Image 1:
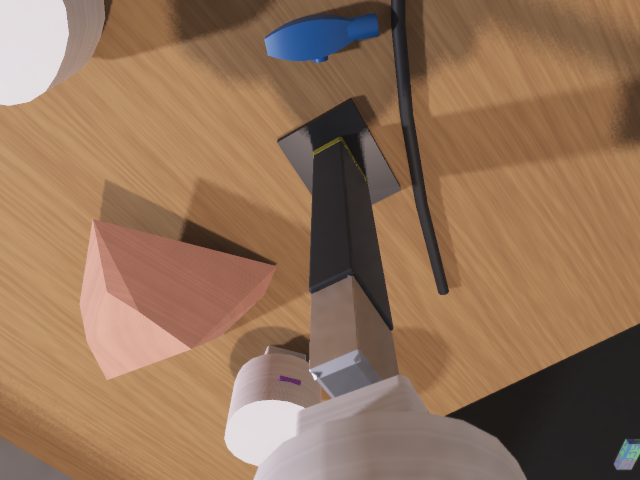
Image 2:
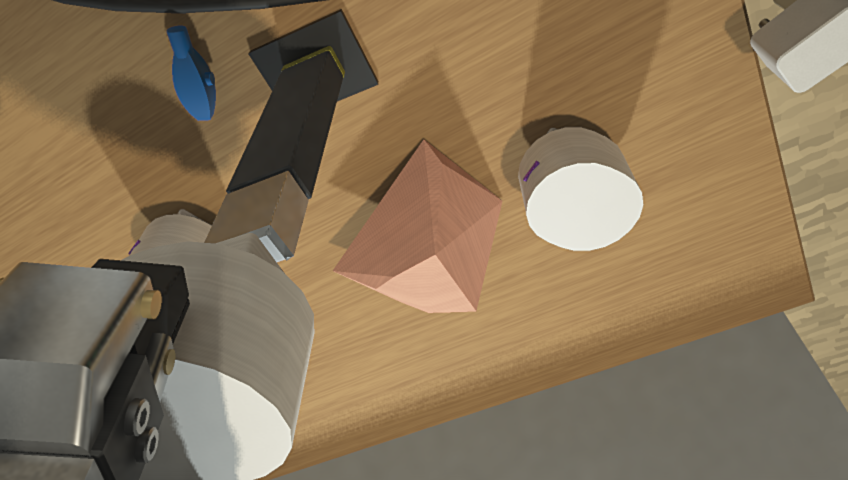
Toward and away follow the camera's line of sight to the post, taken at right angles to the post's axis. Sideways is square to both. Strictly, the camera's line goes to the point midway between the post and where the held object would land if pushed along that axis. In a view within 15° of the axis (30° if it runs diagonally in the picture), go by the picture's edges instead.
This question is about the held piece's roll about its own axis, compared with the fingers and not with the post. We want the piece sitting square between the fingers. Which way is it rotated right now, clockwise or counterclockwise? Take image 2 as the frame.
Right now it's rotated counterclockwise, by 28°.
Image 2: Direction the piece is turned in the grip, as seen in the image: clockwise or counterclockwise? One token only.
counterclockwise
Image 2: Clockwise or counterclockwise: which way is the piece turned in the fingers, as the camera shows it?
counterclockwise
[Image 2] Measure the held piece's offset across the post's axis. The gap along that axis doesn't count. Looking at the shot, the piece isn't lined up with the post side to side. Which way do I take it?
Right
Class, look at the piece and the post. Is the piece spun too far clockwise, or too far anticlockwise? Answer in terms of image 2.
clockwise
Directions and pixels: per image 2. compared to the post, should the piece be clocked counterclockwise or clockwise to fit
counterclockwise
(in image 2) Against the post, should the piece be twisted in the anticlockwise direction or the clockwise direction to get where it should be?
anticlockwise
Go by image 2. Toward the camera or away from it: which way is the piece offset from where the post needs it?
Toward
